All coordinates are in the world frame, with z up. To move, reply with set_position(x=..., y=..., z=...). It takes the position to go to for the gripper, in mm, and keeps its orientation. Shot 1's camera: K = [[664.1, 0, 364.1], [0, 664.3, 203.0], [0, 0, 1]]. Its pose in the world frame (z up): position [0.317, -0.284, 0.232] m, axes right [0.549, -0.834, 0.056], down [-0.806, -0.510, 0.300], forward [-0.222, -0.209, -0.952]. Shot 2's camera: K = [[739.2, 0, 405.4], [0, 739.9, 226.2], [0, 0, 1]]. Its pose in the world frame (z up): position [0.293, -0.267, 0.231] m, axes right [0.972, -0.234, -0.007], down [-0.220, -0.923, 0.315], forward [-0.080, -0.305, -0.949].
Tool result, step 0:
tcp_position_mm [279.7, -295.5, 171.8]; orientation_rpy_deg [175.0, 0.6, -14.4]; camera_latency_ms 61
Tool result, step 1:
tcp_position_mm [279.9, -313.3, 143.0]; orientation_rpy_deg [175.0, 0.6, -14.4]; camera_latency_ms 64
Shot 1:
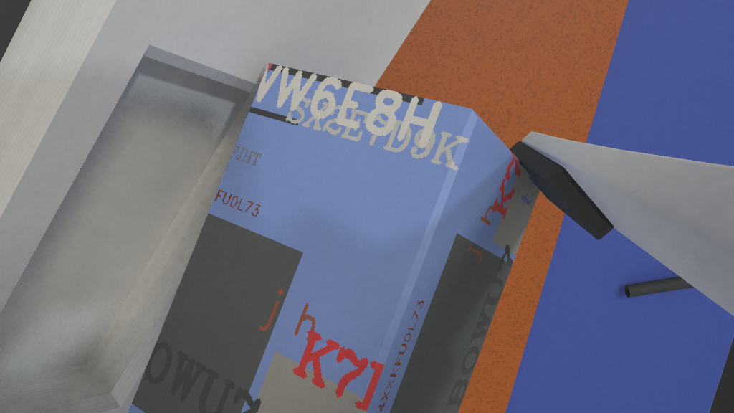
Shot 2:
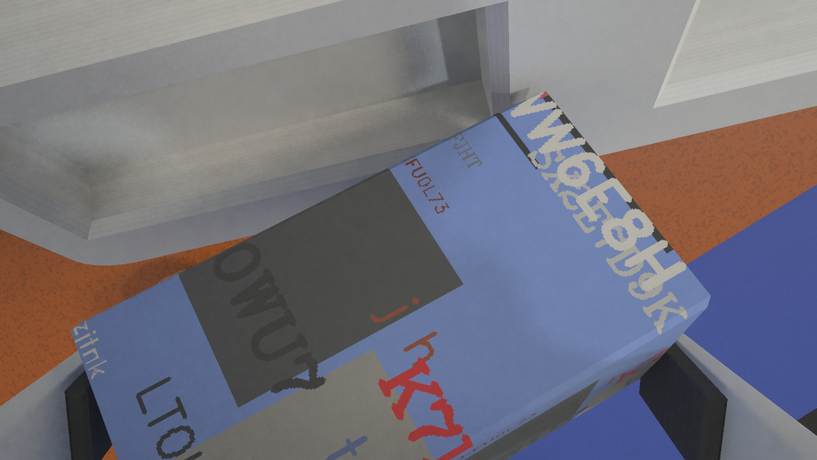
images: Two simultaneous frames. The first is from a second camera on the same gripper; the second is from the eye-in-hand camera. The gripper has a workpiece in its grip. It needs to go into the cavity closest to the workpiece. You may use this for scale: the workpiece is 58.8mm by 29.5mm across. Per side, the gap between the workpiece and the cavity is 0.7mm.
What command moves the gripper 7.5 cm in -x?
set_position(x=204.9, y=-313.3, z=143.0)
